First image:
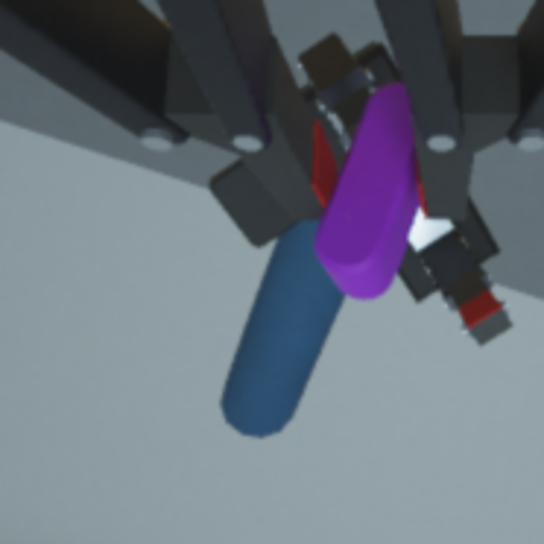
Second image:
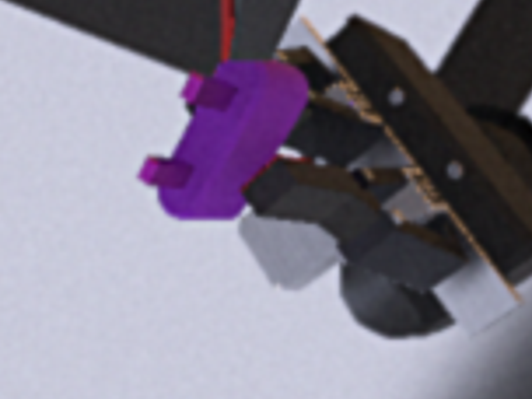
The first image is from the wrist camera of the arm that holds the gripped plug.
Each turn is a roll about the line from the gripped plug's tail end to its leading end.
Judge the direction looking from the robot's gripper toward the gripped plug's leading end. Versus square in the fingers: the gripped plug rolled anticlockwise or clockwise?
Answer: Clockwise

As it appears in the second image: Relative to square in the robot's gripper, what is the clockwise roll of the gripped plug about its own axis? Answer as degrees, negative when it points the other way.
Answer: -19

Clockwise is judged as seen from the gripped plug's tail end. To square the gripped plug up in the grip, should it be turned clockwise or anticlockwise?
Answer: Anticlockwise
